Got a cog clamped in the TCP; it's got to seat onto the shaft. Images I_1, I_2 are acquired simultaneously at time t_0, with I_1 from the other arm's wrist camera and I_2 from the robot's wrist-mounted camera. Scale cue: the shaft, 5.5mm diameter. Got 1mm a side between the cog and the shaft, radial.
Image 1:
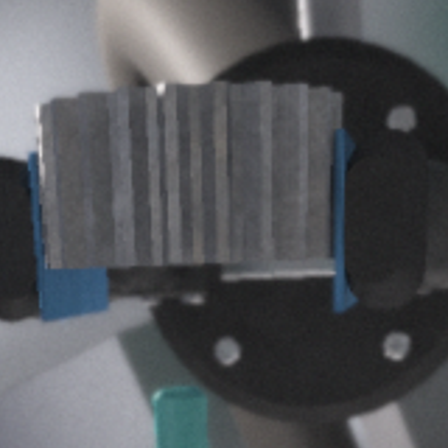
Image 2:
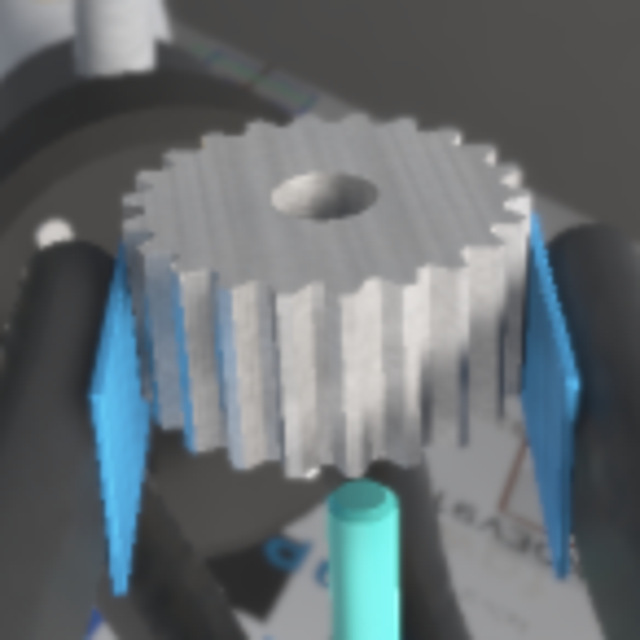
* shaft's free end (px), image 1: (179, 388)
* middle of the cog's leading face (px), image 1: (192, 263)
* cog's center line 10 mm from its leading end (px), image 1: (189, 151)
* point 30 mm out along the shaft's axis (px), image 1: (165, 57)
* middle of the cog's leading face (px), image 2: (332, 365)
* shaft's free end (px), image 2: (361, 495)
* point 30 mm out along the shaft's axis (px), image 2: (352, 142)
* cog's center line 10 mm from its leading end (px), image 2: (327, 246)
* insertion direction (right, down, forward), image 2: [0.03, 0.87, 0.49]
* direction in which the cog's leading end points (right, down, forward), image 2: [0.04, 0.87, 0.49]
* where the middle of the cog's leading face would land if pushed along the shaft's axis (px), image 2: (336, 496)
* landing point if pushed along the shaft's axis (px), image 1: (197, 388)
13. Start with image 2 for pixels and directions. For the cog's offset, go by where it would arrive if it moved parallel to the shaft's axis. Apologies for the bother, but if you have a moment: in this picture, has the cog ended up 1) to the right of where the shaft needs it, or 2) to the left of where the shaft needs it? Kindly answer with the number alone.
2
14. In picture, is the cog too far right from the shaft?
No
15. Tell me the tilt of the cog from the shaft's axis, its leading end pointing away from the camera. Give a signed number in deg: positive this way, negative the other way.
0
